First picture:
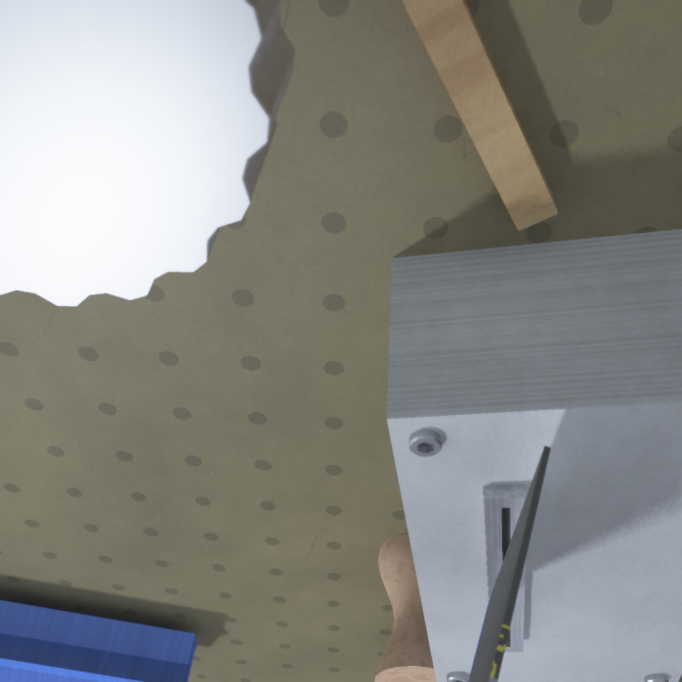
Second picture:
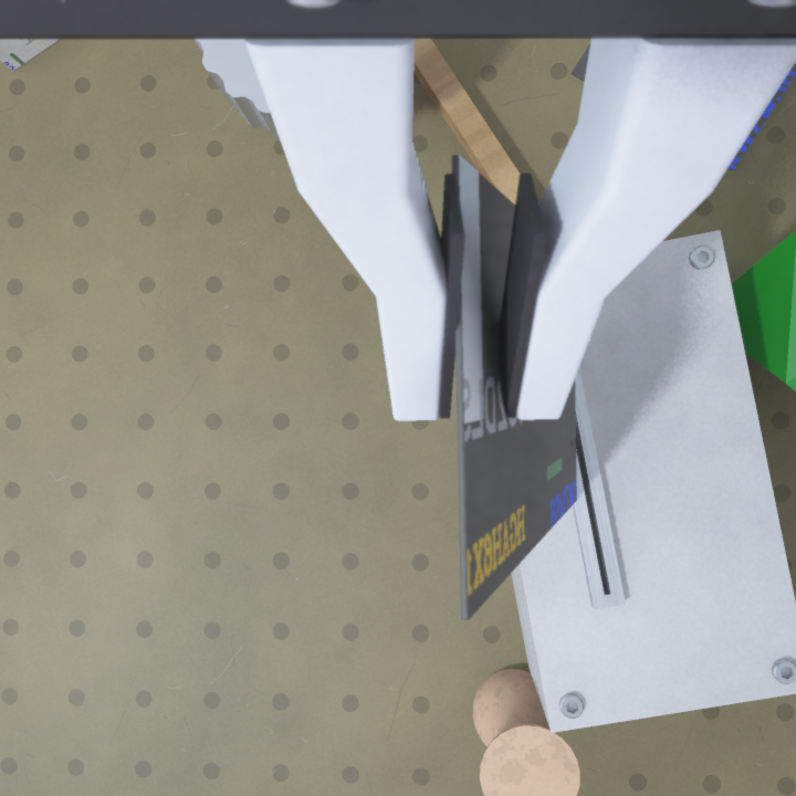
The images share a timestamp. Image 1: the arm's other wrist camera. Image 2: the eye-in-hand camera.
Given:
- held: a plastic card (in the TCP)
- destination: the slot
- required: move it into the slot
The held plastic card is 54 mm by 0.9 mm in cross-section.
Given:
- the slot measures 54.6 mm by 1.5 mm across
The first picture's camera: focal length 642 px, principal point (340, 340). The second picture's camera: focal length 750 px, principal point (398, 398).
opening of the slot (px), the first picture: (506, 587)
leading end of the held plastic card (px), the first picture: (514, 536)
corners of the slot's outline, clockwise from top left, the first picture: (501, 510), (510, 510), (510, 645), (503, 645)
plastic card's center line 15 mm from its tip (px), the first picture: (494, 618)
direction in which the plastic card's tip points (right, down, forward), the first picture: [0.39, -0.66, 0.64]
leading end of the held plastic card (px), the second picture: (573, 379)
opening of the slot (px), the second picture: (584, 473)
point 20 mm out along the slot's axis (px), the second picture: (603, 481)
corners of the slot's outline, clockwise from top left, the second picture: (558, 358), (565, 357), (610, 590), (603, 591)
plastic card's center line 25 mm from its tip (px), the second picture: (553, 381)
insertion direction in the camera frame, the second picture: [0.06, 0.03, 1.00]
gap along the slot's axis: 2 mm
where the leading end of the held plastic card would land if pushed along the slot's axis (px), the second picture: (571, 379)
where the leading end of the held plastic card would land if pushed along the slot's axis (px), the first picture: (513, 527)
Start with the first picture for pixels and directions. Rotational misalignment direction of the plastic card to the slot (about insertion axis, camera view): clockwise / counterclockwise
clockwise
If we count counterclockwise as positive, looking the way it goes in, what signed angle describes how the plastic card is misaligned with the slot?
-10°
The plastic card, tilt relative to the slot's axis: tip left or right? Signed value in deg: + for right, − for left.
19
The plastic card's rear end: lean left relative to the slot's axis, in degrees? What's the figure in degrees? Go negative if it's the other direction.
19
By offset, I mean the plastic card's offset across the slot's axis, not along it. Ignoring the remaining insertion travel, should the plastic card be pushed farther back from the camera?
Yes.
